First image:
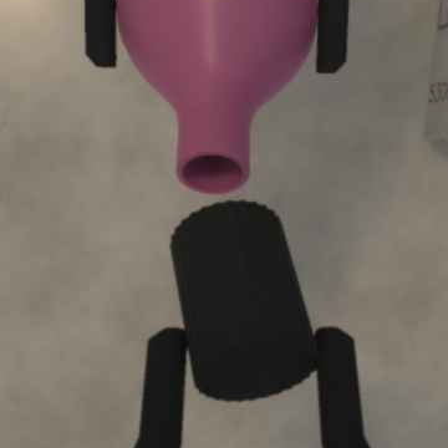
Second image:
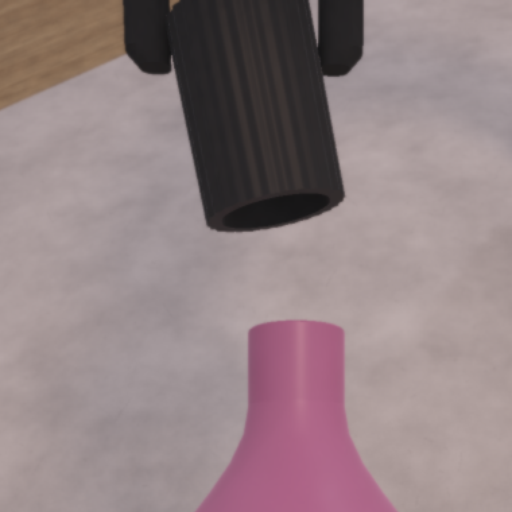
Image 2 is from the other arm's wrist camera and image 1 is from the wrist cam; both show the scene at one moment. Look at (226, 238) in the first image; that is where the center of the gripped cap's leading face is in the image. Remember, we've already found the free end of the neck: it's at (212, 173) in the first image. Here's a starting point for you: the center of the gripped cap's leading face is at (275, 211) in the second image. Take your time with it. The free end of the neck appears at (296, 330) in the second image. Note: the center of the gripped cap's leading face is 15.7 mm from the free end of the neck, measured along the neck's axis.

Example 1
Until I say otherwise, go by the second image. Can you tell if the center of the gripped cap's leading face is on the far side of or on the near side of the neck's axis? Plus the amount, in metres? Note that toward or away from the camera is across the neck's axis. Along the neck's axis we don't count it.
Near side, 0.0031 m
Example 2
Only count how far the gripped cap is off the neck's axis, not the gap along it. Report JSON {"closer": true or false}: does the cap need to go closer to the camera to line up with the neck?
{"closer": false}
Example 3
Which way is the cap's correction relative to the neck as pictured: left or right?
Right
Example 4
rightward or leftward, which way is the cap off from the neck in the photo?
leftward
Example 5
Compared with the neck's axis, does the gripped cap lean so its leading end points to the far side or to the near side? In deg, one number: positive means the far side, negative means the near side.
7
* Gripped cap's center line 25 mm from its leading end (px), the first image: (256, 366)
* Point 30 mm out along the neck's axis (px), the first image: (207, 323)
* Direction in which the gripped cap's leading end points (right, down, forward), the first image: [-0.20, -0.83, 0.52]
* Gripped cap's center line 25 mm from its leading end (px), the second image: (238, 22)
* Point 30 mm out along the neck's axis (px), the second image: (296, 119)
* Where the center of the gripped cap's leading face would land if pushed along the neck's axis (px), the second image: (275, 325)
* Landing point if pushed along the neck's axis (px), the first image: (228, 163)
